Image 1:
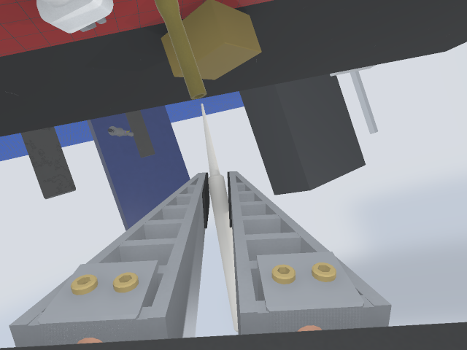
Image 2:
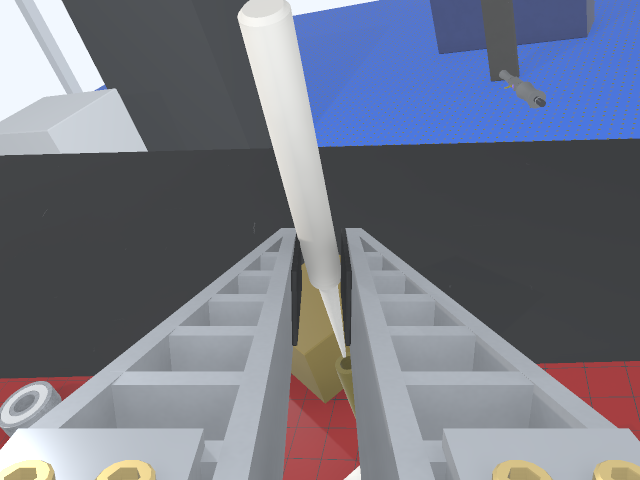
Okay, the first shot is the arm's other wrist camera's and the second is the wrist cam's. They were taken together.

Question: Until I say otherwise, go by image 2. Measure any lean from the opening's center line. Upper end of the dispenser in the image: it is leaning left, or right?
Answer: right
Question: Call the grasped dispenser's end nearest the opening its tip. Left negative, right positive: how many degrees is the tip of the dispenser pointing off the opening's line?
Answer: -4°
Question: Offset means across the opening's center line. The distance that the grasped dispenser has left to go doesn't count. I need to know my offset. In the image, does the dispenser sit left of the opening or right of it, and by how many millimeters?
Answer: Left of it, 0.6 mm
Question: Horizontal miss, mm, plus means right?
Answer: -0.6 mm
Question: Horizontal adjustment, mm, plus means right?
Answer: 0.6 mm
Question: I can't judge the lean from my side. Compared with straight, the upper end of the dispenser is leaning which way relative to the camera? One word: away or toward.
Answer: toward
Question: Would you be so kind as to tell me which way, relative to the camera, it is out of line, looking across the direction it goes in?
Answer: Toward the camera
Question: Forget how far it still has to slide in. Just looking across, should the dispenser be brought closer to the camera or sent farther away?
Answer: farther away
